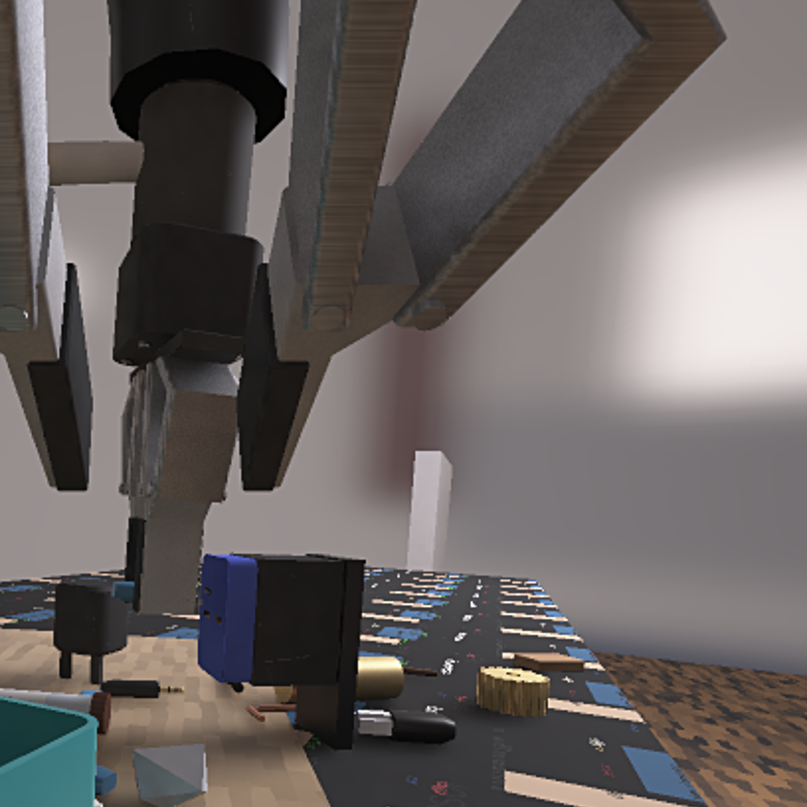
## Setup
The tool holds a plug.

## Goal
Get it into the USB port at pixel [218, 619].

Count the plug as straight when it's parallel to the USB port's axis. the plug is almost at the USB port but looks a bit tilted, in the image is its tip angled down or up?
its tip is angled down.
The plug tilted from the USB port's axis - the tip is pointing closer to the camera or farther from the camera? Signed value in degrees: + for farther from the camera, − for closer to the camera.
-3
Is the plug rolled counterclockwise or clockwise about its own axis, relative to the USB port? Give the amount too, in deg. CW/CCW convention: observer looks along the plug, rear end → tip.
Unclear from this view: somewhere between 13 degrees clockwise and 35 degrees counterclockwise. A closer look or another angle would help.
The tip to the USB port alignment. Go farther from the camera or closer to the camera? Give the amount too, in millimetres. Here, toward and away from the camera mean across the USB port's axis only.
Hard to tell from this view: probably between 2.0 mm closer and 9.0 mm farther. I'd look again from closer, or from another side.
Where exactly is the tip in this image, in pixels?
(200, 601)
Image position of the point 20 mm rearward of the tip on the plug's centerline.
(155, 595)
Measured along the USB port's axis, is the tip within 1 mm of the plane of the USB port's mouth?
No
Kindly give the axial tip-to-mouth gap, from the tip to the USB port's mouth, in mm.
8.6
